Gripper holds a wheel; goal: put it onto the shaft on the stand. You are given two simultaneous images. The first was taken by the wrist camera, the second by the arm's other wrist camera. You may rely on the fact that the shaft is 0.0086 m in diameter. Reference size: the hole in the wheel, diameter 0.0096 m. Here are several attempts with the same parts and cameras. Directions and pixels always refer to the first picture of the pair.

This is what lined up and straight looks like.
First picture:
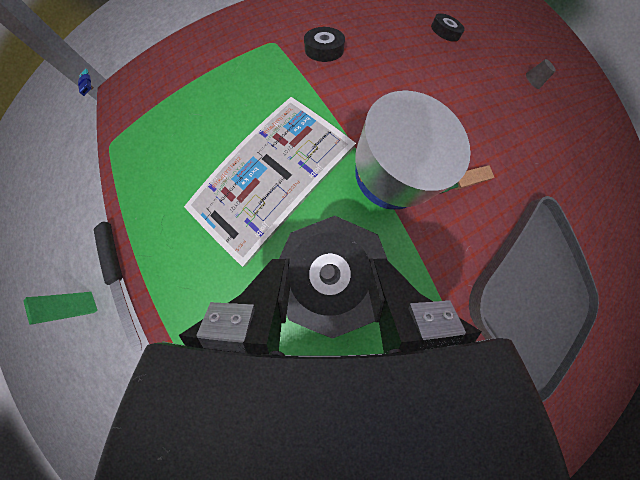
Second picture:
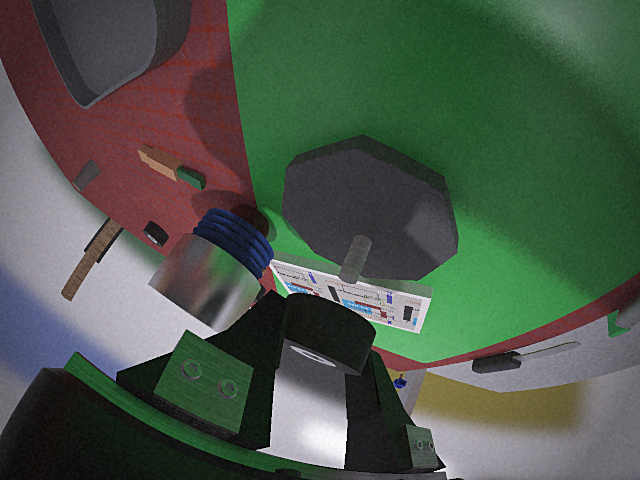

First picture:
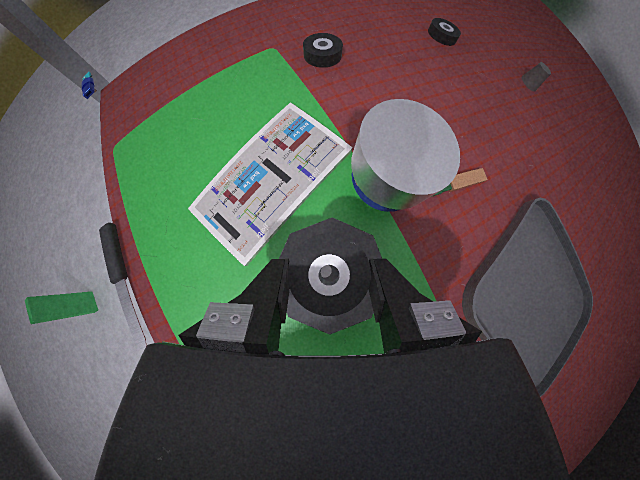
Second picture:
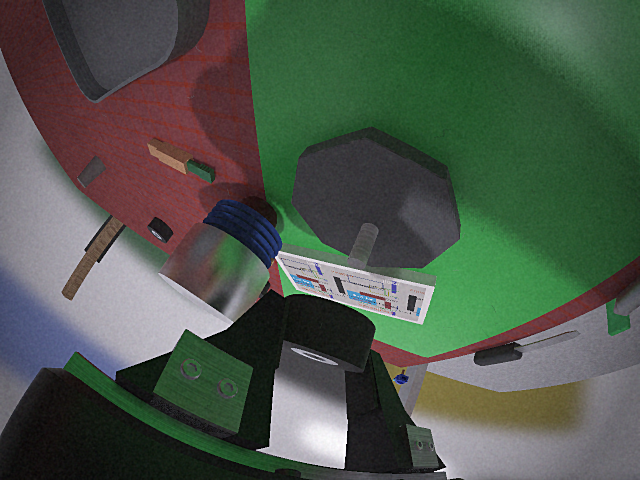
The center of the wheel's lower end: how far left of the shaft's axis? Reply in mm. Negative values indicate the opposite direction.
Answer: -2
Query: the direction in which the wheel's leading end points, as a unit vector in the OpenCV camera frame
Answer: [0.06, 0.03, 1.00]

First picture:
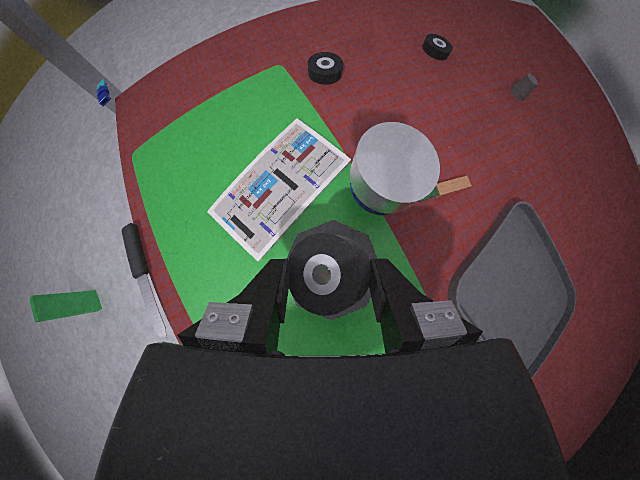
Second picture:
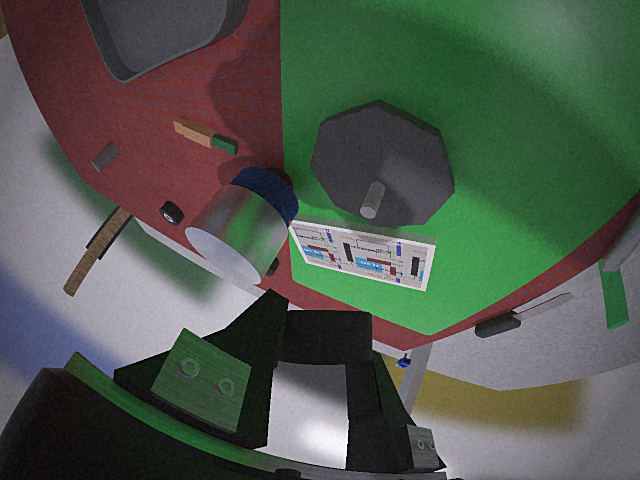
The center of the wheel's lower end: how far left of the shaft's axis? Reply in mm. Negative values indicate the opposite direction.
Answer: -3
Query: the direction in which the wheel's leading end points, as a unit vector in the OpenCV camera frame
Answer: [0.44, 0.05, 0.90]

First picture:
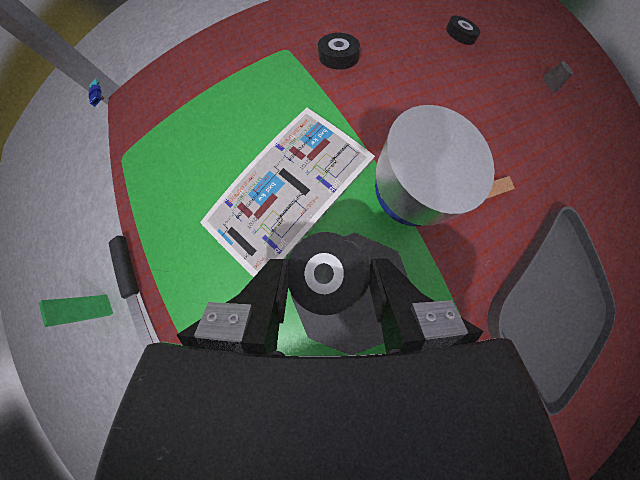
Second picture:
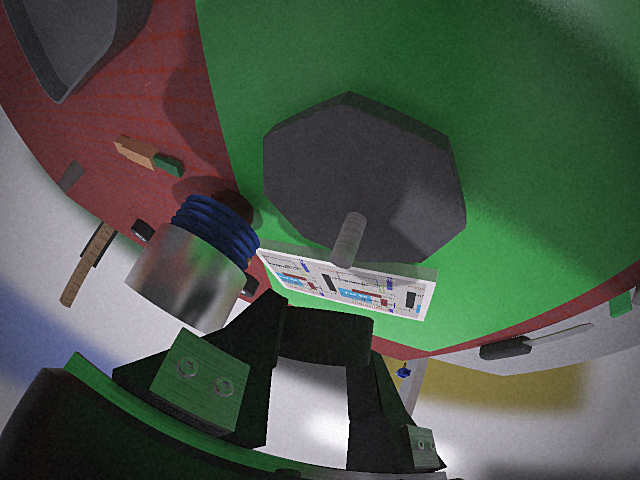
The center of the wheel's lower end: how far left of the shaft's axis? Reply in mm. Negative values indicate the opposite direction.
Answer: +8
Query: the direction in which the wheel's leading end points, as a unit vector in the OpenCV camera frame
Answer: [0.34, 0.10, 0.94]

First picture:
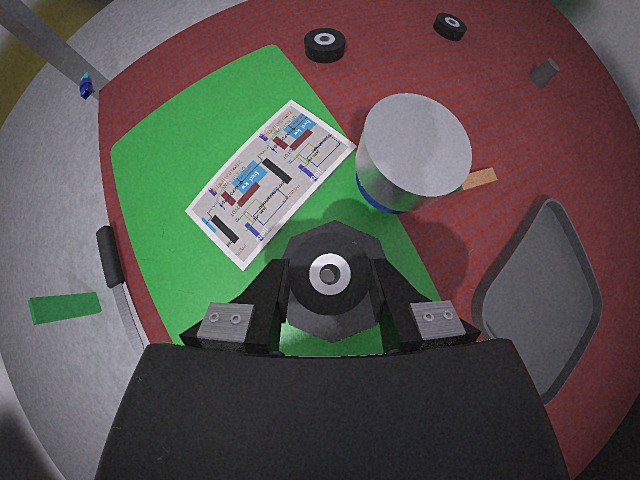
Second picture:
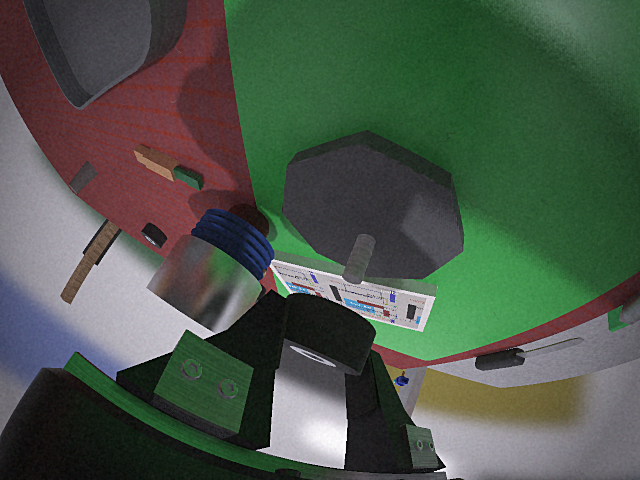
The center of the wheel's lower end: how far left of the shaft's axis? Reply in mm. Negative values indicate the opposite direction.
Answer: 0
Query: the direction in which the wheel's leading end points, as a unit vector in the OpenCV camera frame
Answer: [0.00, 0.08, 1.00]

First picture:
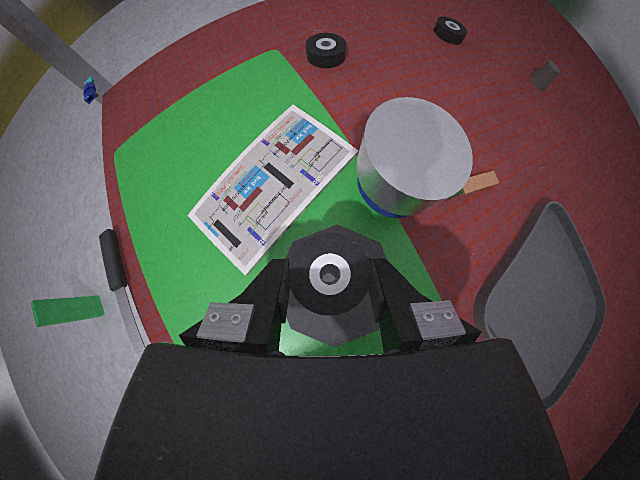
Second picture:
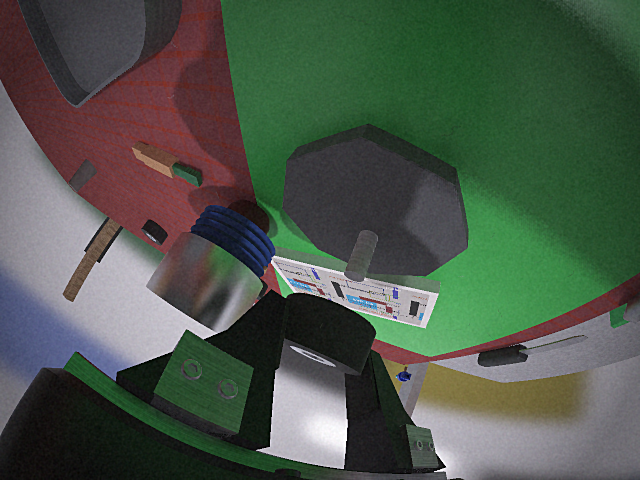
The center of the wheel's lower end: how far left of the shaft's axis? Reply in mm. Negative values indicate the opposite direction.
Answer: 0
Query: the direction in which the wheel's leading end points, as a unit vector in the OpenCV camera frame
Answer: [0.00, 0.08, 1.00]
